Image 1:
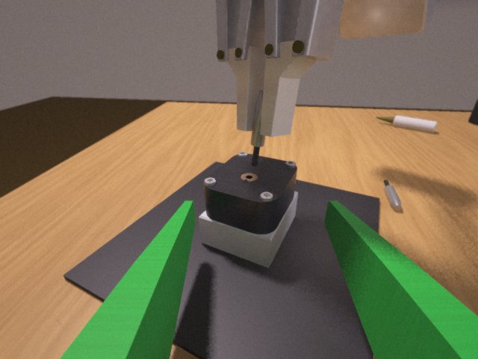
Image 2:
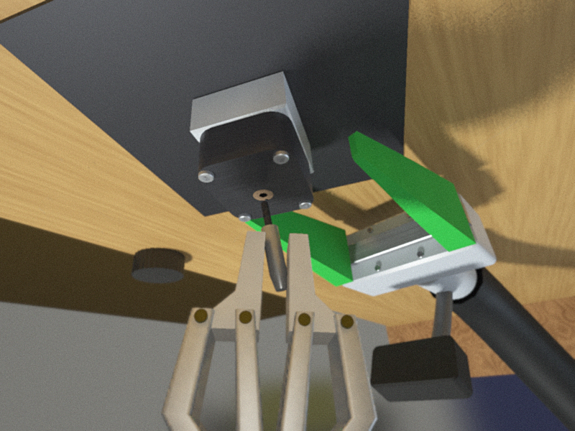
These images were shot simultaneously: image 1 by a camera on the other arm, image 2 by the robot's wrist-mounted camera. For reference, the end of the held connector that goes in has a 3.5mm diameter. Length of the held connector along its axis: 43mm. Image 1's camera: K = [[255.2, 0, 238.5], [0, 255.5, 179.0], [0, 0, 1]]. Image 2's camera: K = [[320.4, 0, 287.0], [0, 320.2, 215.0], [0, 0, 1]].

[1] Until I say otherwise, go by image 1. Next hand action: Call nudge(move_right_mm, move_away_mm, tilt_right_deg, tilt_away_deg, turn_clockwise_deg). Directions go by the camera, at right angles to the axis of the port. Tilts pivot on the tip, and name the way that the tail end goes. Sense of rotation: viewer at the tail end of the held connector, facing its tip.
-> nudge(-2.9, -2.7, -5, 5, 0)
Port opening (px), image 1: (249, 177)
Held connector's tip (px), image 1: (254, 165)
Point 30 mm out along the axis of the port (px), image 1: (250, 127)
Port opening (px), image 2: (263, 195)
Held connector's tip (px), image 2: (264, 202)
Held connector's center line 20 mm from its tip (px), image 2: (271, 240)
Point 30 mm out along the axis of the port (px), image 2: (266, 251)
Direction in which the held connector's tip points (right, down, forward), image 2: [-0.20, -0.86, 0.46]
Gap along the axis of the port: 7 mm
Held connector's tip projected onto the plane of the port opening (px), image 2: (263, 190)
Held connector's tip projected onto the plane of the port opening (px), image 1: (254, 175)
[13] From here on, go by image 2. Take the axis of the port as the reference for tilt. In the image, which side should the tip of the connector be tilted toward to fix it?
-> Right
